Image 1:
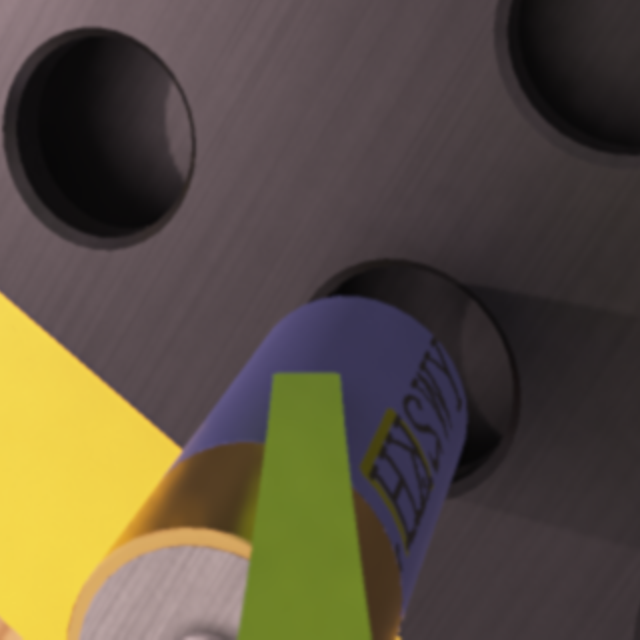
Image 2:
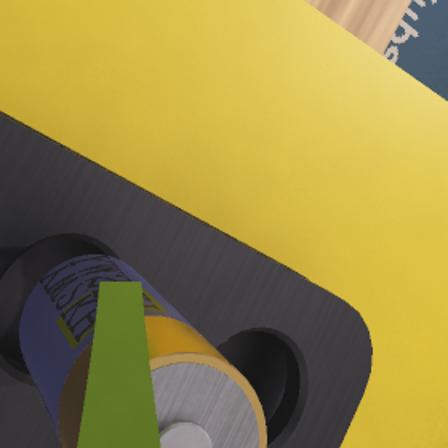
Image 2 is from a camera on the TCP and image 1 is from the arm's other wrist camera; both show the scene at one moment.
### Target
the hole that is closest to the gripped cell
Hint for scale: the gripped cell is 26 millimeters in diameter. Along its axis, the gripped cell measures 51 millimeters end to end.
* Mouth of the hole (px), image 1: (401, 380)
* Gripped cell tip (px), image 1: (357, 403)
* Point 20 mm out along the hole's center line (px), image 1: (341, 446)
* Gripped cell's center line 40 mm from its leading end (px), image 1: (247, 609)
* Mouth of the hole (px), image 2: (60, 309)
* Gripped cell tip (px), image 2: (88, 324)
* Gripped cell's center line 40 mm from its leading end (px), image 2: (154, 420)
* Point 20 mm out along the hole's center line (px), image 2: (97, 353)
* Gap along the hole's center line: 8.5 mm
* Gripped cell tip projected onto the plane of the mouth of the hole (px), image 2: (73, 307)
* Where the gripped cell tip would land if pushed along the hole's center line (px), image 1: (382, 377)
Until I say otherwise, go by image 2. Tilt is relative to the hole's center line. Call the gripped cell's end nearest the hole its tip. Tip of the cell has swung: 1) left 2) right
2
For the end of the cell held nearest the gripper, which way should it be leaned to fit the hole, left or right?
right
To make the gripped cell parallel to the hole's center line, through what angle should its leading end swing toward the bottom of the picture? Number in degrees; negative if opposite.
-4
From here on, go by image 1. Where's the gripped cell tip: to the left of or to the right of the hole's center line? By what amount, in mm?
Left, 2.6 mm
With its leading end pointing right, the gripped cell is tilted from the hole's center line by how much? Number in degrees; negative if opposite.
-7
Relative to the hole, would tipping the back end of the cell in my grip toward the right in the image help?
No
